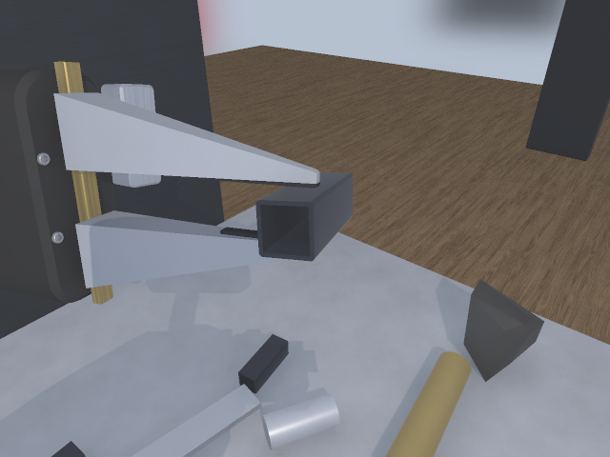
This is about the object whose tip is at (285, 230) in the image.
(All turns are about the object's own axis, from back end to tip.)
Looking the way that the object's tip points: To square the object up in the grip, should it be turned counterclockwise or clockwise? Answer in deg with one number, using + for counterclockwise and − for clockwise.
2
